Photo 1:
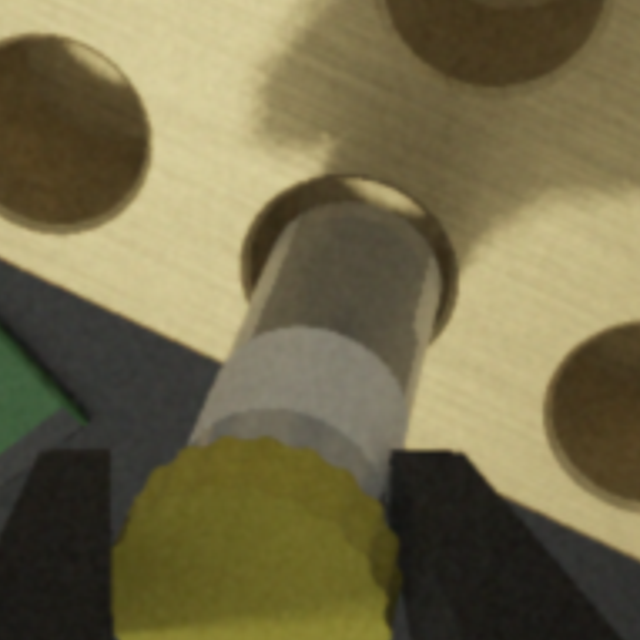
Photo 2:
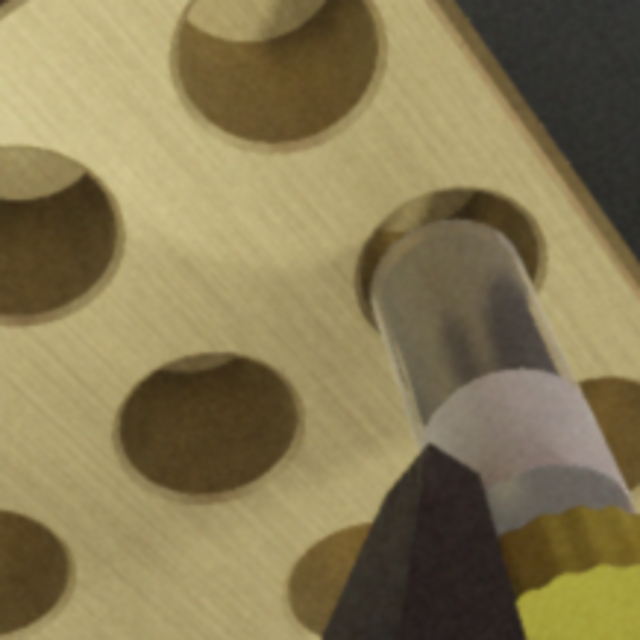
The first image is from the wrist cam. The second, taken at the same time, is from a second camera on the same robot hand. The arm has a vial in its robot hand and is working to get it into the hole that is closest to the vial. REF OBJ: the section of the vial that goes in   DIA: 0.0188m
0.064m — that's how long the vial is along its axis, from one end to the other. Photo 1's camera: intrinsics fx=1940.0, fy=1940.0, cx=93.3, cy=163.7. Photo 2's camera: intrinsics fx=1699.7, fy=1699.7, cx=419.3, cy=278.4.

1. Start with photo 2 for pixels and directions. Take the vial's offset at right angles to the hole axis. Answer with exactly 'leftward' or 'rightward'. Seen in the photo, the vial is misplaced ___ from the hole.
leftward

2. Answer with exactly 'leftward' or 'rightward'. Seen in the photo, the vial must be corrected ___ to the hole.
rightward
